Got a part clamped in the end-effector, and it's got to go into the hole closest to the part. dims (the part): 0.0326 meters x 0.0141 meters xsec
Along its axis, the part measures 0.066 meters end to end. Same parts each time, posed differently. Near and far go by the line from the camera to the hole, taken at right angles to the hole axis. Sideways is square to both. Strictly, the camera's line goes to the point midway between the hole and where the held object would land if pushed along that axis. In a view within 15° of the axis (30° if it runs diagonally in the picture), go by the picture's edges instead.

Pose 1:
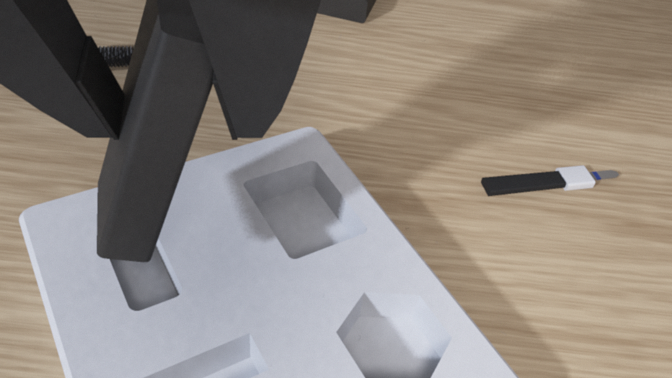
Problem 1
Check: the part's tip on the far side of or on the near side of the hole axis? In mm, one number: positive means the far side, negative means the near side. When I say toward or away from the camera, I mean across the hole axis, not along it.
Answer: -3.4

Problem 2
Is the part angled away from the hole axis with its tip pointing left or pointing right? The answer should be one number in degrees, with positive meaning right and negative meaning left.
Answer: -21
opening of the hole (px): (140,262)

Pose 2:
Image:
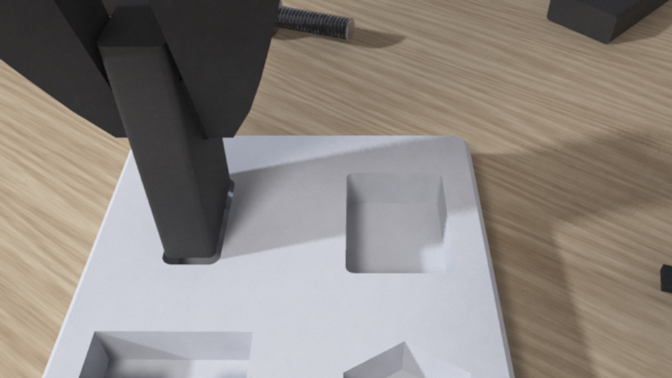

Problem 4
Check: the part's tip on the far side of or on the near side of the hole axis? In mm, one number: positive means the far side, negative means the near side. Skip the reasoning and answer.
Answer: 0.0

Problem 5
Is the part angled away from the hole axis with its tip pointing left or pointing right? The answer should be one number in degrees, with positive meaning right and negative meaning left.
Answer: 0
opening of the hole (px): (200,218)

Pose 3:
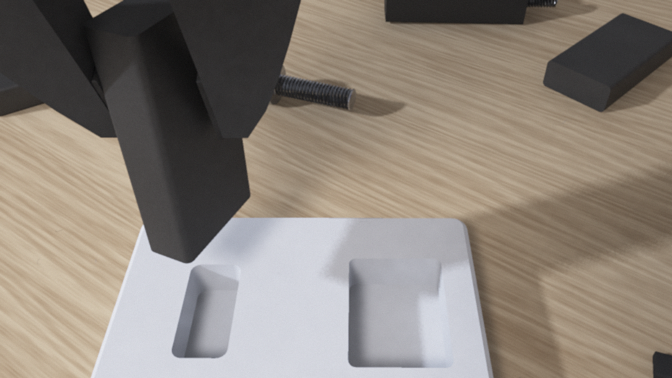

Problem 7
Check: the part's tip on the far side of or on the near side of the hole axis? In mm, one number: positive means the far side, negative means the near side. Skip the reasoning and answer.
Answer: 10.7

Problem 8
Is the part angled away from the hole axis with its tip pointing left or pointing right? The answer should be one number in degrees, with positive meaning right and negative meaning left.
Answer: -1
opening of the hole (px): (208,308)

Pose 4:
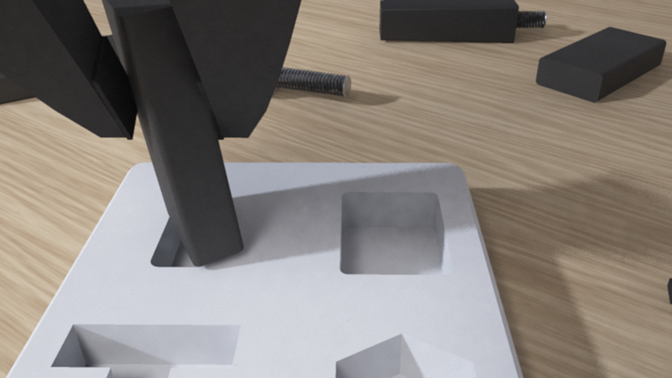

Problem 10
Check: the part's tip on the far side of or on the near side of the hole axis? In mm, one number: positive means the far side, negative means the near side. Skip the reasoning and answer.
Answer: -3.5

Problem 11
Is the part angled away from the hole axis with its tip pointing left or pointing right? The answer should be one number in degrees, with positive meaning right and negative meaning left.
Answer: 5
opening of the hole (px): (192,228)

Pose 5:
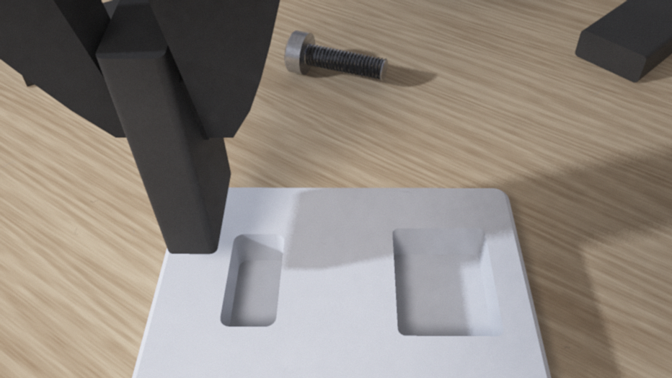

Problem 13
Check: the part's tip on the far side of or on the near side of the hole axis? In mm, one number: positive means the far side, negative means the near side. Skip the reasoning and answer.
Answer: 14.9

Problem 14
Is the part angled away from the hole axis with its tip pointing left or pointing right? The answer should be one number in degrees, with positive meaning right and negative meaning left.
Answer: 1
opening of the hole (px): (253,277)

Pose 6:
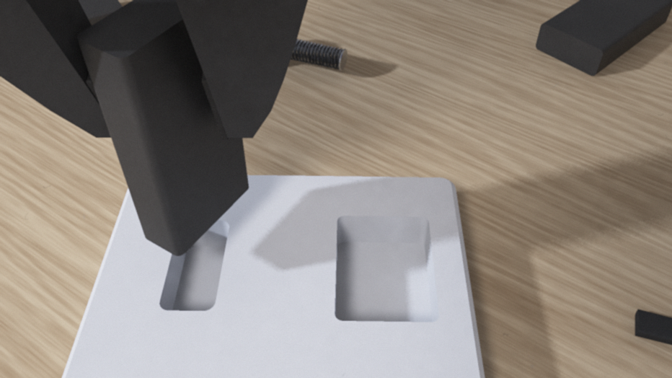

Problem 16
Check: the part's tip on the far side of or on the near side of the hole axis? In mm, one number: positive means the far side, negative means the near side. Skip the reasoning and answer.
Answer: 5.5

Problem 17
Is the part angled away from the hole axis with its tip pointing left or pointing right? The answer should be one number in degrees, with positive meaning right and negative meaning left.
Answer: 0
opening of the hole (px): (196,262)

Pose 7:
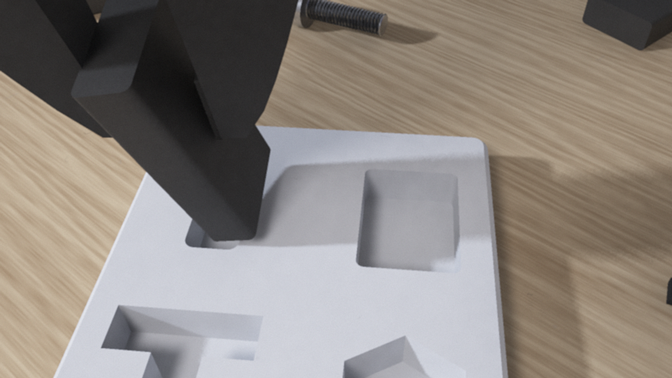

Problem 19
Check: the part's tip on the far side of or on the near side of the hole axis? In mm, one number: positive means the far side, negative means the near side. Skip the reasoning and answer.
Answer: -3.7

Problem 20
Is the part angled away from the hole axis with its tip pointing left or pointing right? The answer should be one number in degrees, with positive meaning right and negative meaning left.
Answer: 17
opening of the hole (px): (223,205)

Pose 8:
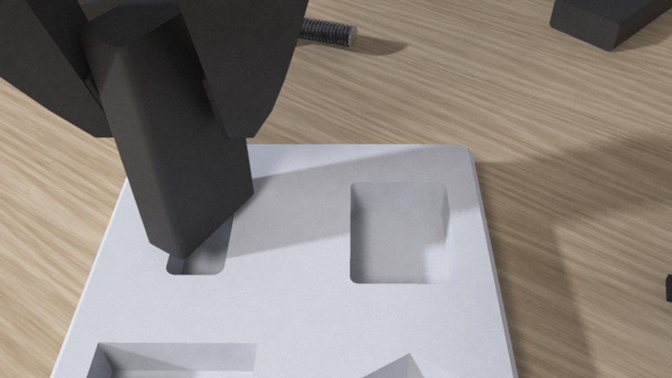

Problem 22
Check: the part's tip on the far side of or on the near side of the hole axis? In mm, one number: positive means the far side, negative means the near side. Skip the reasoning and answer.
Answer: 2.1

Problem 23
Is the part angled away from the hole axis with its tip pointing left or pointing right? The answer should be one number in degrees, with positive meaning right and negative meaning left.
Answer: 0
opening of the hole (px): (204,228)
